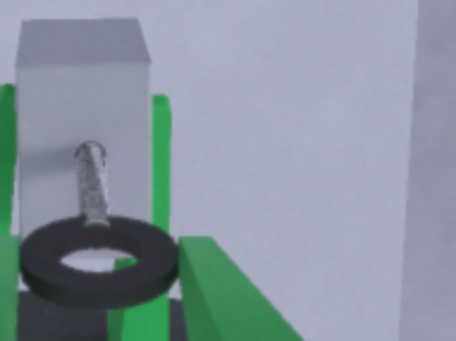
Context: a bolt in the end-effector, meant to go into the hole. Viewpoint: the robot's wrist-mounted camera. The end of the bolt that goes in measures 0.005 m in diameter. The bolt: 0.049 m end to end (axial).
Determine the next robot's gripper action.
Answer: It's lined up and straight, so push it straight in.
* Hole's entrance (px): [90, 155]
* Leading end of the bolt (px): [90, 156]
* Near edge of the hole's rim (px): [89, 141]
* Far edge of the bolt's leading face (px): [91, 168]
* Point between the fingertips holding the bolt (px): [98, 250]
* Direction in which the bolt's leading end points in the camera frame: [-0.01, -0.19, 0.98]
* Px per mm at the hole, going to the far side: 5.4
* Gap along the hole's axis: 0.2 mm
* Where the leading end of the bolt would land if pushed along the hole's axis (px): [90, 155]
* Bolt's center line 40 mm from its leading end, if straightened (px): [99, 266]
